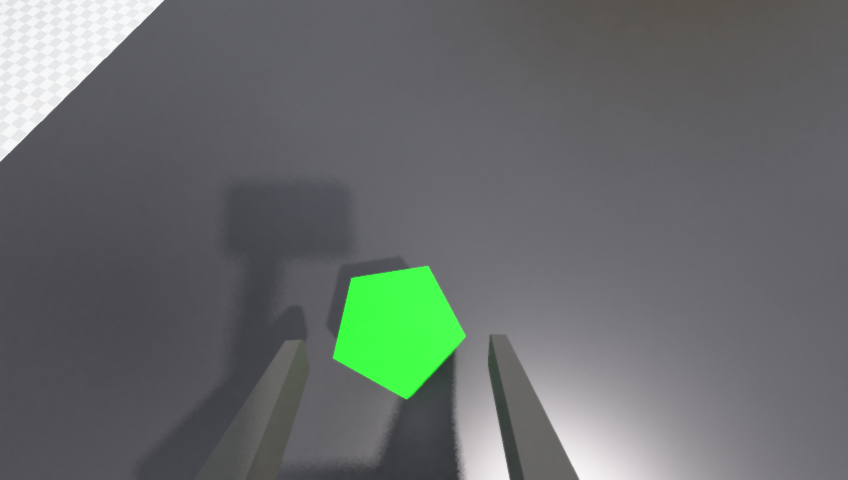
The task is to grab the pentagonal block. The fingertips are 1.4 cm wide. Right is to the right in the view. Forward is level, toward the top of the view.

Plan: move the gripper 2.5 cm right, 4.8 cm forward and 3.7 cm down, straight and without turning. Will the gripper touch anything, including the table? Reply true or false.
true
